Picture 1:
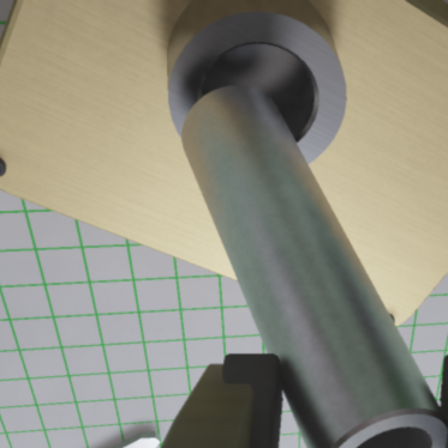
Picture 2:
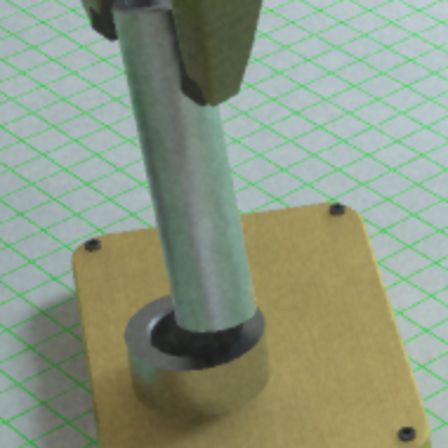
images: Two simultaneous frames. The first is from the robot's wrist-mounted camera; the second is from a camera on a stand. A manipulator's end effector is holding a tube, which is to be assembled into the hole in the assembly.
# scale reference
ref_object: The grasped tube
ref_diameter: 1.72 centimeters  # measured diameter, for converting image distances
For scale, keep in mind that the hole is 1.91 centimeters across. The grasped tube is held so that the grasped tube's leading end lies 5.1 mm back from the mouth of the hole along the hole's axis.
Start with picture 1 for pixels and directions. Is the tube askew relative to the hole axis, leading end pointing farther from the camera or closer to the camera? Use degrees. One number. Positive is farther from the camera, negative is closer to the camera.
-4
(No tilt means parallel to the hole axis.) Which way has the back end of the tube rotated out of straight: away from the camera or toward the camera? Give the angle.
Away from the camera, 4°
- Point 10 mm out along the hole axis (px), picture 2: (189, 290)
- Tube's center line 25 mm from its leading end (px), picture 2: (195, 206)
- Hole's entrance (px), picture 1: (259, 101)
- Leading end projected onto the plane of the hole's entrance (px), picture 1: (230, 117)
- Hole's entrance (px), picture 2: (194, 329)
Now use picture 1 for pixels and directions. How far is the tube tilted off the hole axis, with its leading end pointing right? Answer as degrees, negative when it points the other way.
-11
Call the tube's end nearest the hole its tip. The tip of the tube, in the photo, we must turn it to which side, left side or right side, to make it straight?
right
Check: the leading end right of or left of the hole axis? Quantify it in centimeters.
0.5 cm left
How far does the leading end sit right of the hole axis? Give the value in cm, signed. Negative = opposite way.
-0.5
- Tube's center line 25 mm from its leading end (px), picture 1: (276, 226)
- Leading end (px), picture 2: (216, 313)
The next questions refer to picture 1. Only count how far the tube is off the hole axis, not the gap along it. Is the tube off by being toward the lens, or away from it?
Away from the lens, 2 mm.
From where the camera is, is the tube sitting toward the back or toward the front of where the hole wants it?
back
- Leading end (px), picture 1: (232, 133)
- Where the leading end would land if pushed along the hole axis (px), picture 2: (219, 333)
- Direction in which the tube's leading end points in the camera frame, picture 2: [0.10, 0.89, 0.44]
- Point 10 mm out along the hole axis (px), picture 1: (264, 133)
